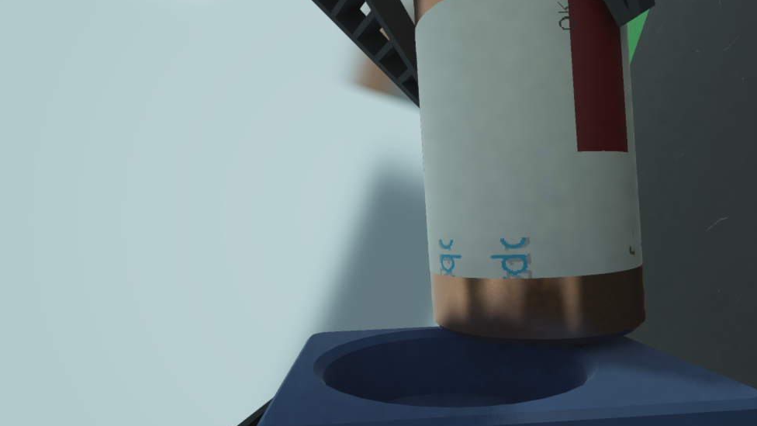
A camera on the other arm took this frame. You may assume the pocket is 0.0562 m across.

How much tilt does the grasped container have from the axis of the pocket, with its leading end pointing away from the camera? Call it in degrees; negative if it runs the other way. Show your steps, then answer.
If it were straight, the grasped container would be seen about 79° from end-on
It's seen about 77° from end-on
Its rear end leans 79 - 77 = 2° closer to the camera, so its leading end points farther from the camera
Final answer: 2

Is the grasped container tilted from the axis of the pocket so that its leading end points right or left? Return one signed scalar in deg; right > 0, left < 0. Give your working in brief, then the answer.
Leading end at [533, 320]
50 mm back along its center line: [521, 138]
If it were straight, that would be at [524, 139]
The difference has a component of 3.2 px left
At about 3.76 px/mm, that's 3.2 / 3.76 = 0.9 mm
Its rear end leans asin(0.9 / 50) = 1° that way, so its leading end points right
Final answer: 1

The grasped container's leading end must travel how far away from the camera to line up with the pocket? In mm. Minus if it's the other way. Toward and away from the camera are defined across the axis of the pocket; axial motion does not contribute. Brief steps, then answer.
Leading end at [533, 320], pocket at [450, 356]
Gap along the axis ≈ 2.4 mm
Pushed straight in, it lands at [533, 329]
Its miss has a component of 27.4 px farther from the camera
Scale that way ≈ 0.96 px/mm
Offset = 27.4 / 0.96 = 28.5 mm
Final answer: -28.5
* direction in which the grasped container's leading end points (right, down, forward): [0.06, 1.00, -0.01]
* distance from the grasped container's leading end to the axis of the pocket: 35.1 mm
